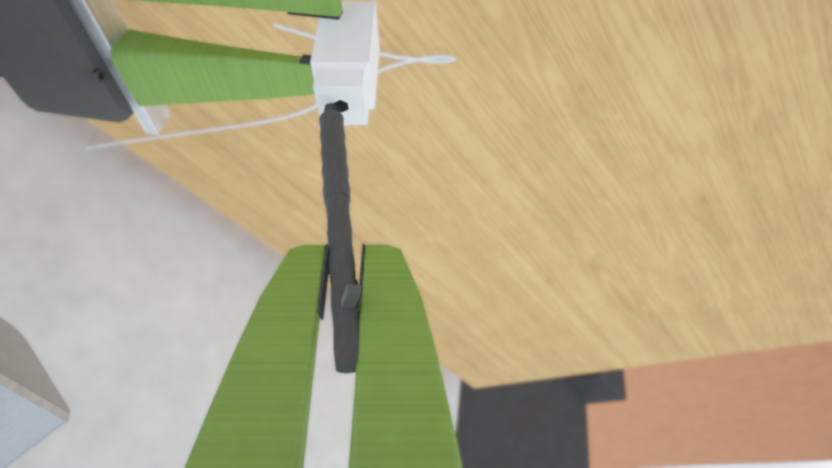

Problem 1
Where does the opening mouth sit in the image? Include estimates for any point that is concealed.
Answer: (341, 106)
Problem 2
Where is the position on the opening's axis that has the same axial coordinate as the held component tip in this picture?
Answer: (341, 107)
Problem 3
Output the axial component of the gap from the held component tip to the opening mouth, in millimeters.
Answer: 0.4 mm
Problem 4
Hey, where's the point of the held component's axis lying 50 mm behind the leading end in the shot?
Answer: (340, 251)
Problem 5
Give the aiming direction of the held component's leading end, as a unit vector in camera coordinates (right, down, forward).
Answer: [-0.14, -0.80, 0.59]
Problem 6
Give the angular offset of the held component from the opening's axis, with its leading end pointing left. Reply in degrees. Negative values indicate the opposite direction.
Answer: +8.4
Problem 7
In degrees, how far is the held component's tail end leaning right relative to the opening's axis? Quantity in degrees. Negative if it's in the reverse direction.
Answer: +8.4
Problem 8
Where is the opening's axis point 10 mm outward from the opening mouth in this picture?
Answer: (337, 130)
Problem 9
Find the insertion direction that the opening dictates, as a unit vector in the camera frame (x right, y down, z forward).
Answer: [0.01, -0.81, 0.59]
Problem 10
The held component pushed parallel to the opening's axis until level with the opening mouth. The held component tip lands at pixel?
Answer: (330, 105)
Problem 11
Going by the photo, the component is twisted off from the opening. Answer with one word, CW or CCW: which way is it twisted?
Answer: CW
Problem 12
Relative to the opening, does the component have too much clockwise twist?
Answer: Yes.
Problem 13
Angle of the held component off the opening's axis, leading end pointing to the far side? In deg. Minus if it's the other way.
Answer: +2.1
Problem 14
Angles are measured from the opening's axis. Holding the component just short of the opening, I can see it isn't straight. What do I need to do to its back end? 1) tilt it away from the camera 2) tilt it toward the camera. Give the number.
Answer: 1
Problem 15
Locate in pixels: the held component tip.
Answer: (330, 106)
